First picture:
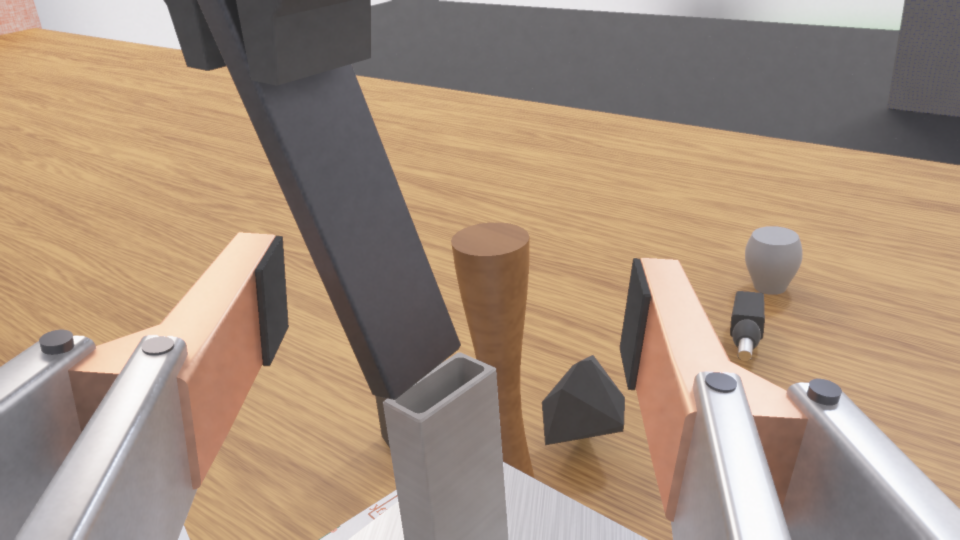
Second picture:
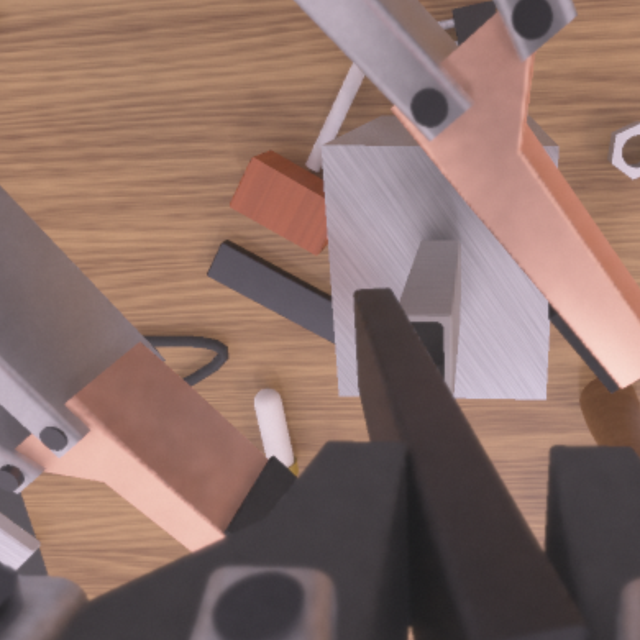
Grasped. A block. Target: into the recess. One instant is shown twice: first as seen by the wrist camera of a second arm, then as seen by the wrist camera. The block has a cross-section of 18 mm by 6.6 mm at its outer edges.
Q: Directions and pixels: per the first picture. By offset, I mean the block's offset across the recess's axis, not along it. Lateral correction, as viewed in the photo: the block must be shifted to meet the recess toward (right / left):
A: Right
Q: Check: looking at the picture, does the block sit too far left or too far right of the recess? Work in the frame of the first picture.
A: Too far left
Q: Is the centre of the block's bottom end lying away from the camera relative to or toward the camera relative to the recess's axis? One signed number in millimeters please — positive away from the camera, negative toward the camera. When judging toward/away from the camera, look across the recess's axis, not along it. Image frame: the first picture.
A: -12.7
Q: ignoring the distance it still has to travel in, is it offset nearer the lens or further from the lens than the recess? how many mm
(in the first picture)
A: nearer the lens, 12.7 mm
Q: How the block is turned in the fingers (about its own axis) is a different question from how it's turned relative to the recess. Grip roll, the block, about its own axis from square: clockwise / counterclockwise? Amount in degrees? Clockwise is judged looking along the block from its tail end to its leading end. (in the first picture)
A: Counterclockwise, 1°
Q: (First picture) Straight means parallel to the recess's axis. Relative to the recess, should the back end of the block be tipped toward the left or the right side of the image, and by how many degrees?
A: Toward the right side, 14 degrees
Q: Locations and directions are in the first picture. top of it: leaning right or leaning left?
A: left
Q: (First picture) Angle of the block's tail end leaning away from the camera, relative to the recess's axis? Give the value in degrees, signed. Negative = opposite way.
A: +8
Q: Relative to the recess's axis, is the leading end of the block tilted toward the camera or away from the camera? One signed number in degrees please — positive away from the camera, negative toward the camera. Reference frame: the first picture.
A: -8
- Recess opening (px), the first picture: (440, 383)
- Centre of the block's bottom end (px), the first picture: (418, 372)
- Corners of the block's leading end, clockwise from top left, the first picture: (377, 396), (440, 346), (459, 349), (394, 400)
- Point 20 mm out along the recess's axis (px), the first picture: (430, 297)
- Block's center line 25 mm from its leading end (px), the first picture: (367, 248)
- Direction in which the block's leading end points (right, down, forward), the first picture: [0.33, 0.88, 0.34]
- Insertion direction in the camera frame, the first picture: [0.07, 0.89, 0.46]
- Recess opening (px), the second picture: (423, 368)
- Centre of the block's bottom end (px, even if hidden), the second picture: (374, 339)
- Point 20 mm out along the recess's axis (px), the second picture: (413, 422)
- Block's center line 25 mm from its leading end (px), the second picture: (394, 395)
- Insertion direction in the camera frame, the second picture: [0.04, -0.34, 0.94]
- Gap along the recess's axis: 12.0 mm
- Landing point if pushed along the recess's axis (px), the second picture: (384, 313)
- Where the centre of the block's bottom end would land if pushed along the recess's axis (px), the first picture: (425, 425)
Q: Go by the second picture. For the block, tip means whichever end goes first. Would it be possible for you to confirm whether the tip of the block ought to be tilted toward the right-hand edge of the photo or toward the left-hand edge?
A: It ought to be tilted toward the right-hand edge.
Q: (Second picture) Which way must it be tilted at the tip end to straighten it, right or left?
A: right
